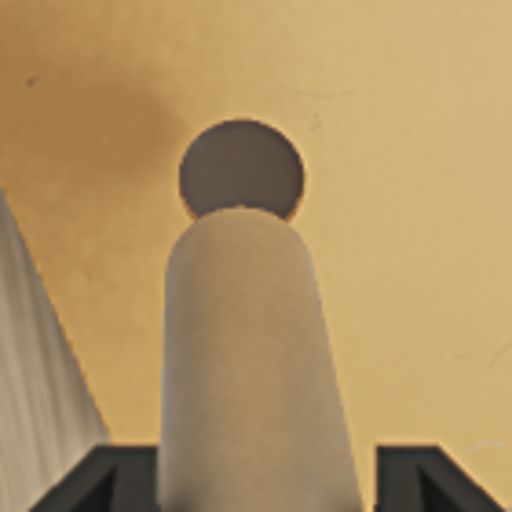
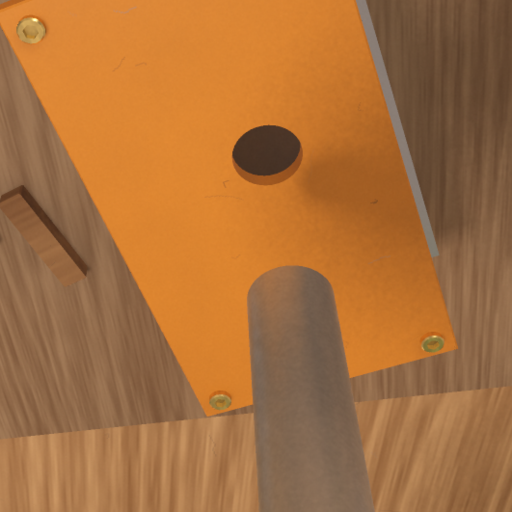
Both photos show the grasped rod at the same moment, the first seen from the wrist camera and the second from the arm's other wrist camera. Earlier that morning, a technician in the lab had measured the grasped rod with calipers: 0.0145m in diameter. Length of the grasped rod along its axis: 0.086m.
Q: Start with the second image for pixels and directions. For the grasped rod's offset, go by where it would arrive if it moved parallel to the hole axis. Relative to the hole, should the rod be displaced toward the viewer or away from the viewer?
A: Toward the viewer

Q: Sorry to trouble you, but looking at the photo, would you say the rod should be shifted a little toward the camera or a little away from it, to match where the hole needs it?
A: toward
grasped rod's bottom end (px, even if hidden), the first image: (239, 275)
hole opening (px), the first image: (241, 181)
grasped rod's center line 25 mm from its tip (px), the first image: (246, 353)
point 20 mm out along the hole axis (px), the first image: (239, 224)
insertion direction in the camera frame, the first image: [0.00, -0.26, 0.97]
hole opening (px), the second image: (267, 155)
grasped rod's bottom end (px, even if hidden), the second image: (289, 293)
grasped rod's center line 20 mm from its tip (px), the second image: (300, 381)
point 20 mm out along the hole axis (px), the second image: (277, 210)
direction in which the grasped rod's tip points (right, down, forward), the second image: [0.04, -0.53, 0.85]
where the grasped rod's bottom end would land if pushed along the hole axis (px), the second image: (265, 159)
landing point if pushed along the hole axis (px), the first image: (243, 174)

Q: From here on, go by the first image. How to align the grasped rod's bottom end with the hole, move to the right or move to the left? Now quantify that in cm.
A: 0.03 cm left

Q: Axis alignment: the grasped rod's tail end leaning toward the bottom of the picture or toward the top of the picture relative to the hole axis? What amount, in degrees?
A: 0.1° up
